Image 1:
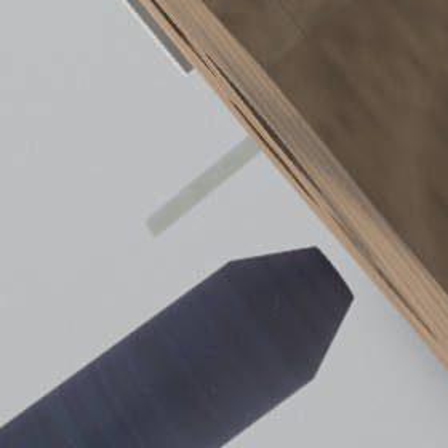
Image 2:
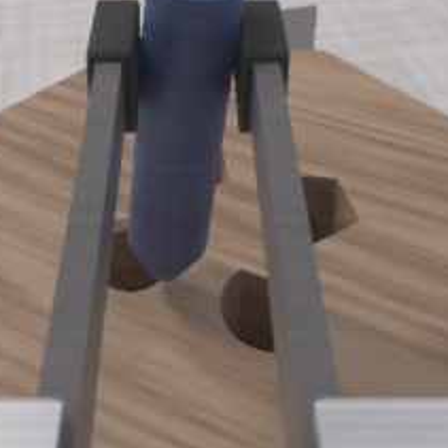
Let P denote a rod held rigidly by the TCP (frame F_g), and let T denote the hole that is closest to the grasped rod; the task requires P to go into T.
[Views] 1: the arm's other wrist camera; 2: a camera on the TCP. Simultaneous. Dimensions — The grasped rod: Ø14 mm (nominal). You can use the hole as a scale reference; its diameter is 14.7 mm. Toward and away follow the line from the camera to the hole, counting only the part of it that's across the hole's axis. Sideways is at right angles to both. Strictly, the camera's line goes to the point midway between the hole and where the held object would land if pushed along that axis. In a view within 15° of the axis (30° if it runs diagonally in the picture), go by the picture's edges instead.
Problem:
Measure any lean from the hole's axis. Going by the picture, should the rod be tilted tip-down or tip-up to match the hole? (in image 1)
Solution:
tip-up
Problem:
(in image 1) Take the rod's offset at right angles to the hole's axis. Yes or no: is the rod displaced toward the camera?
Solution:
Yes
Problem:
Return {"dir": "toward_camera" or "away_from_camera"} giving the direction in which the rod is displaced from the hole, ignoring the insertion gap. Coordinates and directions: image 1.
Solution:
{"dir": "toward_camera"}
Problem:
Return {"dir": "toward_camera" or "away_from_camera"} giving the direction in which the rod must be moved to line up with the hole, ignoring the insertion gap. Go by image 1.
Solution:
{"dir": "away_from_camera"}
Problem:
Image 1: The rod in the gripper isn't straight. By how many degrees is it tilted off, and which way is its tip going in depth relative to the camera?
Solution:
6°, tip away from the camera
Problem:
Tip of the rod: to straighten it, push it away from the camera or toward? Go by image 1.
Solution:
Toward
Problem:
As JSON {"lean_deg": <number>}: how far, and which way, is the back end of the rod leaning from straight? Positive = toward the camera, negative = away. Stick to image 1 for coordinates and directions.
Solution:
{"lean_deg": 6}
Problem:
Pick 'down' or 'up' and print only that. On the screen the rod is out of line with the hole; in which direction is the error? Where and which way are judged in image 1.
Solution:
up
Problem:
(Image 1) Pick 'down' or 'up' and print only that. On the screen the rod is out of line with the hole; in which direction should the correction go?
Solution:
down
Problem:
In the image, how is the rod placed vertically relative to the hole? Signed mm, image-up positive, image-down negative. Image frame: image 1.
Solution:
+3 mm
